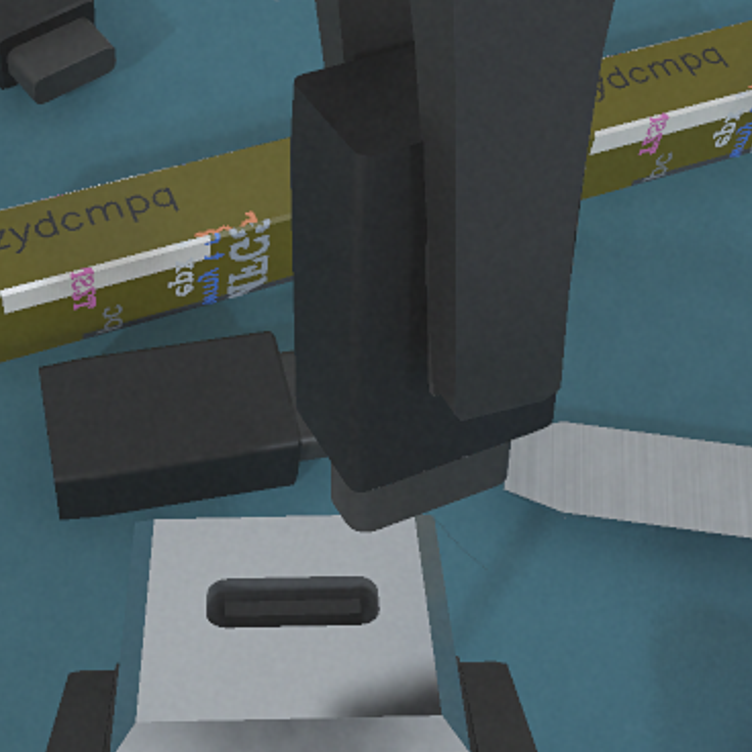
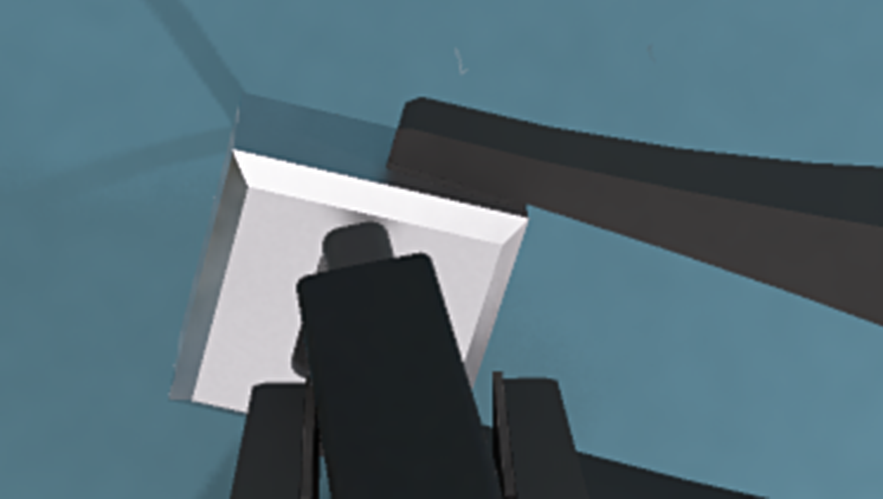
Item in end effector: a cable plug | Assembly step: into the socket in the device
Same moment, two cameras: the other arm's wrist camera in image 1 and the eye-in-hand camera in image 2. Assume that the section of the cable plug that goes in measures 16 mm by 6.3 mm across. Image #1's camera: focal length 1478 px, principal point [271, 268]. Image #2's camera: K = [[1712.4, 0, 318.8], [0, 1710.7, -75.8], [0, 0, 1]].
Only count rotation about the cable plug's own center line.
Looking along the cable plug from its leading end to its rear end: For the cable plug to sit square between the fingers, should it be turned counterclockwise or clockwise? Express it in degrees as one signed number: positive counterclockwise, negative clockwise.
7
